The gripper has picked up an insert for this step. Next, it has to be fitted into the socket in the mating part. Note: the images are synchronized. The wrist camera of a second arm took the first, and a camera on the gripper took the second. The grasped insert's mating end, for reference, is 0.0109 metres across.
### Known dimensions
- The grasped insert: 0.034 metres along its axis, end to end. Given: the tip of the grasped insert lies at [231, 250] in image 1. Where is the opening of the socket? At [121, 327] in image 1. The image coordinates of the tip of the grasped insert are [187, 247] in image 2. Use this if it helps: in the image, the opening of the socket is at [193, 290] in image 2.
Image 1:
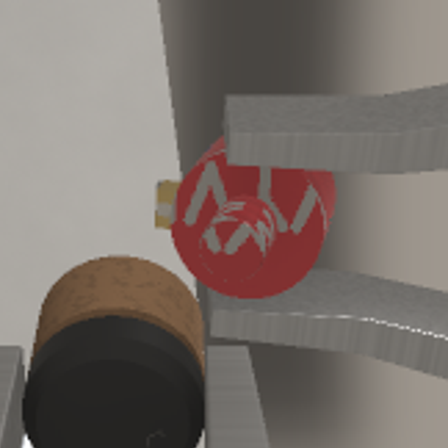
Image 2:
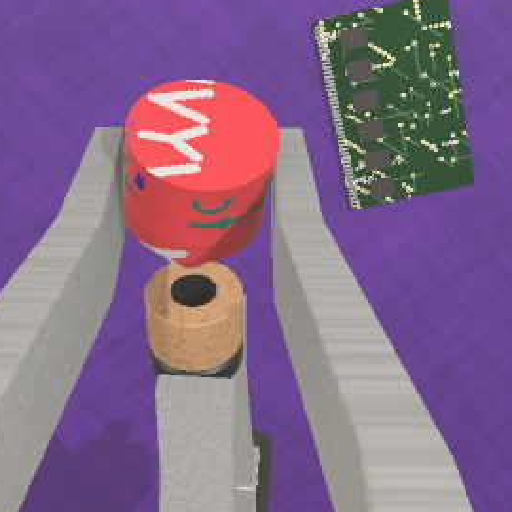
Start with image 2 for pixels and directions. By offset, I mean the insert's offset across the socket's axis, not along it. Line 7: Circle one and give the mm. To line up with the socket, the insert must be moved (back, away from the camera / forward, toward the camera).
Back, away from the camera, 16.9 mm
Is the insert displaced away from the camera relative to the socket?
No
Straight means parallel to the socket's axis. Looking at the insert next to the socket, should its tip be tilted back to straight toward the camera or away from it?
Its tip should be tilted back toward the camera.
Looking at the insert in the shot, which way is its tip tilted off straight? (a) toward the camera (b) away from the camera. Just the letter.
b
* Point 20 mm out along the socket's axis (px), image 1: [126, 262]
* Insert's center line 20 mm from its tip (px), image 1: [251, 215]
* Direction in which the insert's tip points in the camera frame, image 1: [-0.21, 0.38, -0.90]
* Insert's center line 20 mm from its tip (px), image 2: [196, 183]
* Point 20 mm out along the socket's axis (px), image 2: [190, 224]
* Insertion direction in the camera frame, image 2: [0.00, 0.83, 0.55]
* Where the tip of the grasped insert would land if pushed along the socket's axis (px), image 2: [191, 342]
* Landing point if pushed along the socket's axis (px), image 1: [238, 338]
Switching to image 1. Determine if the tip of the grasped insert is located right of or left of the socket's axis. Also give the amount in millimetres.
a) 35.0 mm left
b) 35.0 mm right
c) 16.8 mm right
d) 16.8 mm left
c
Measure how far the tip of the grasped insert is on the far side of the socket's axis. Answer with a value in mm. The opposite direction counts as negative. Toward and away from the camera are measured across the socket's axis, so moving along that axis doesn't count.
1.7
